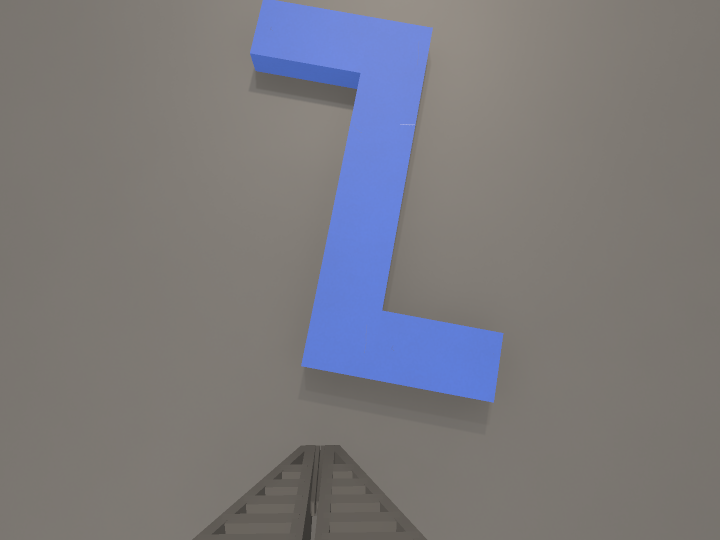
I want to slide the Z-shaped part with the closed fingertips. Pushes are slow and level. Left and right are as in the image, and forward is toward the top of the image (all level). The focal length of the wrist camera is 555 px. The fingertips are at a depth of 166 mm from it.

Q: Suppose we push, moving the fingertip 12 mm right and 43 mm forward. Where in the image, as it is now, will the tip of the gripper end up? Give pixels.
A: (359, 308)

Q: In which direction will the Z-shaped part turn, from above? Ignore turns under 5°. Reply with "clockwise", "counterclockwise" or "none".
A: none

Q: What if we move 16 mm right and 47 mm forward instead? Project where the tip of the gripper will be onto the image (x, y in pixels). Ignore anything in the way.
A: (373, 296)

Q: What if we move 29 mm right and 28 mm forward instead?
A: (415, 358)

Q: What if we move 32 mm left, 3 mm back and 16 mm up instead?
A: (198, 472)
